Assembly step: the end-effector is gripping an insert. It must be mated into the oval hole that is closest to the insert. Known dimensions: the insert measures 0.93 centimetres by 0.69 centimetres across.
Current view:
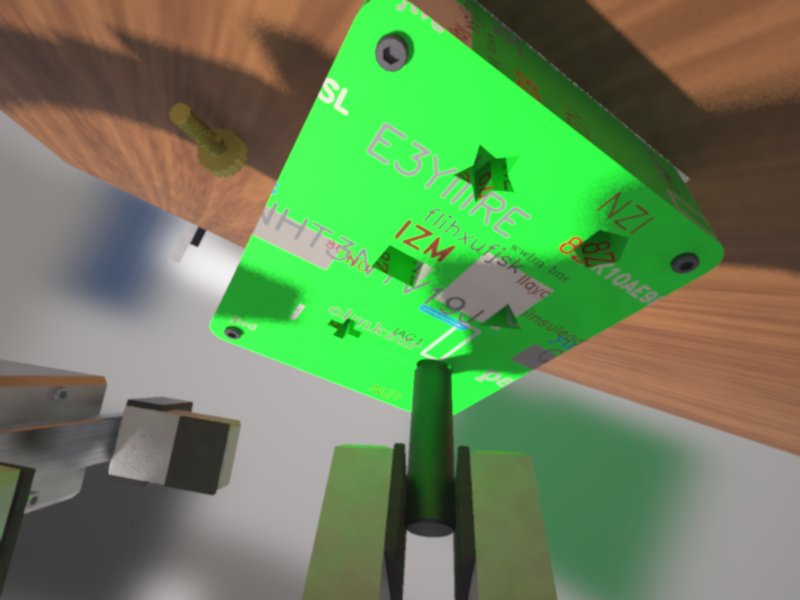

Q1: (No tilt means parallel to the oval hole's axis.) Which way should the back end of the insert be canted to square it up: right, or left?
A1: It should be canted left.

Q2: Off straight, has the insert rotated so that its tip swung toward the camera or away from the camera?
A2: Away from the camera

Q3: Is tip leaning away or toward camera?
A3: away

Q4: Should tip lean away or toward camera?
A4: toward

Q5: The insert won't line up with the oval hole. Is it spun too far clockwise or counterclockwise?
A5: It's spun 35° too far counterclockwise.

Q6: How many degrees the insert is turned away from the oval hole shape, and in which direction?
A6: 35° counterclockwise

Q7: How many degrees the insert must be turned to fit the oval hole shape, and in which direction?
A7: 35° clockwise
